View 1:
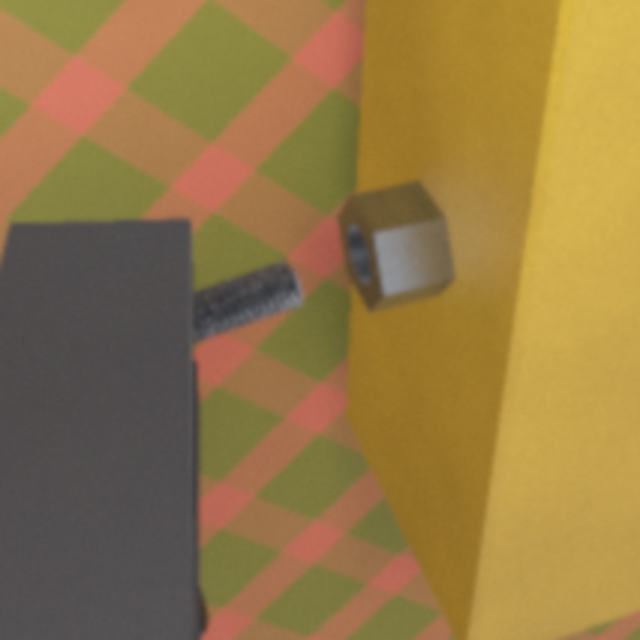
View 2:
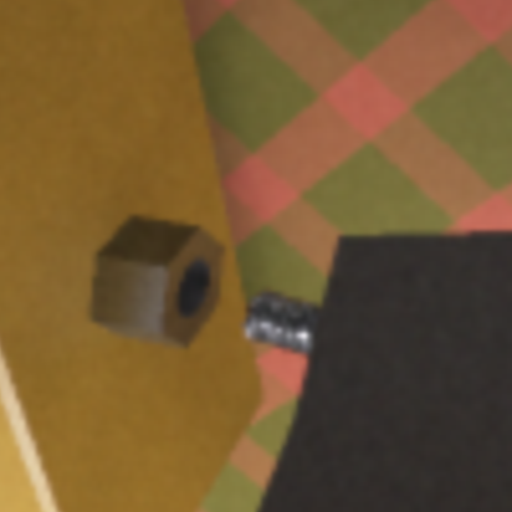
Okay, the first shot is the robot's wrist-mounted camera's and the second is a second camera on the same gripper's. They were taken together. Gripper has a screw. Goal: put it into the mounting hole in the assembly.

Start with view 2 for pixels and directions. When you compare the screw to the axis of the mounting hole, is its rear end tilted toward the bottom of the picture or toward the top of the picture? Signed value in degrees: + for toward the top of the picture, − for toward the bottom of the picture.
-5
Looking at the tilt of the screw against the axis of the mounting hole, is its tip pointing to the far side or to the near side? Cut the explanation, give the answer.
far side
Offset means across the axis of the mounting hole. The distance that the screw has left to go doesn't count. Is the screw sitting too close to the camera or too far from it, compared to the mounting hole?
Too close
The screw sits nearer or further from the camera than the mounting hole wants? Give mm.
Nearer, 1 mm.
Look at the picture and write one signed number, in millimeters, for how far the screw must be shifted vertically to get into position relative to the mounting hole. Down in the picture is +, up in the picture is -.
-2 mm
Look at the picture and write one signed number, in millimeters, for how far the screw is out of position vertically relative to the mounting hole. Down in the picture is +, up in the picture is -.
+2 mm
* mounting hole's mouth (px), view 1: (359, 254)
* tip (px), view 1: (292, 282)
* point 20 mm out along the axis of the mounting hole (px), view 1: (204, 290)
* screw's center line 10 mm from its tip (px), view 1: (216, 310)
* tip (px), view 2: (258, 314)
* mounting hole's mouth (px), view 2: (193, 287)
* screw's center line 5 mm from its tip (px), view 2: (294, 324)
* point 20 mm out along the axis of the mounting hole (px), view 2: (347, 316)
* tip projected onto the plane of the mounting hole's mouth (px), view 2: (184, 300)
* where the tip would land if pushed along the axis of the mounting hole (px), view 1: (366, 265)
